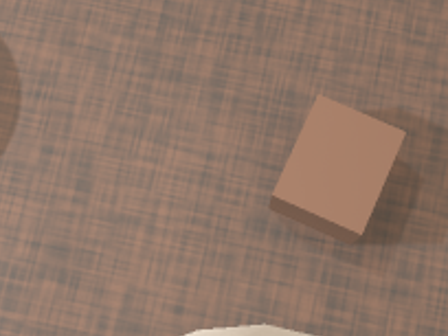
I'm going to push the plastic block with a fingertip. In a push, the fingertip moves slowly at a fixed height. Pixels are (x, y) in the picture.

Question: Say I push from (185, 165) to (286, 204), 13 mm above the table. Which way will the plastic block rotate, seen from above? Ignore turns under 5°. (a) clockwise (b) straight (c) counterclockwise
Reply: c
